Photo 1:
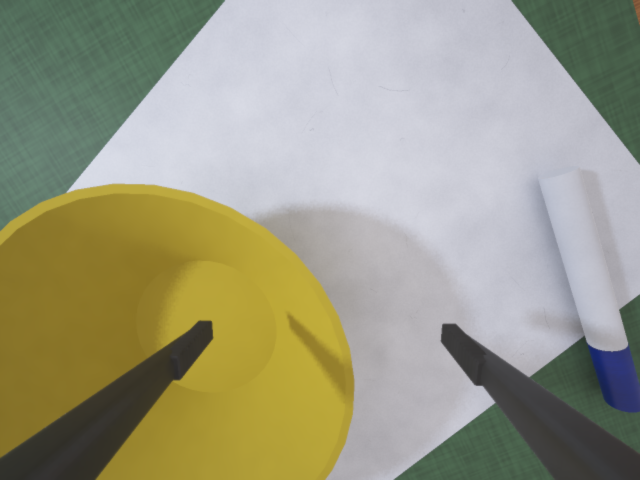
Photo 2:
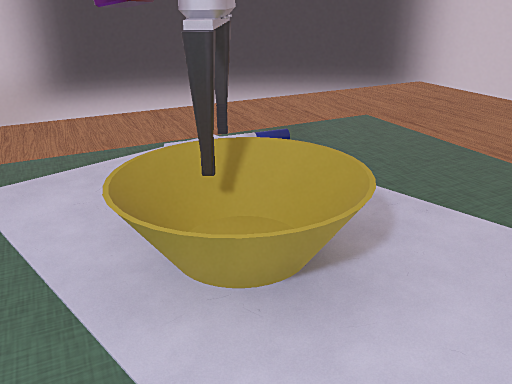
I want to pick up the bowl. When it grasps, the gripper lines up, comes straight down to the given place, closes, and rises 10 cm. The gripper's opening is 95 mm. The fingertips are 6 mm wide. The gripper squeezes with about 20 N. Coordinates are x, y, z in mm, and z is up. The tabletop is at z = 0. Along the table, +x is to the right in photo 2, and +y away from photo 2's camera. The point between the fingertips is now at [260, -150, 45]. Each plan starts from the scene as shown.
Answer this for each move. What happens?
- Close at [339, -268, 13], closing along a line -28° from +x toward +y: It swings in the fingers, since they grip too far from its center of mass.
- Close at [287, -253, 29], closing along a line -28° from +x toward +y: A finger hits the bowl on the way in.
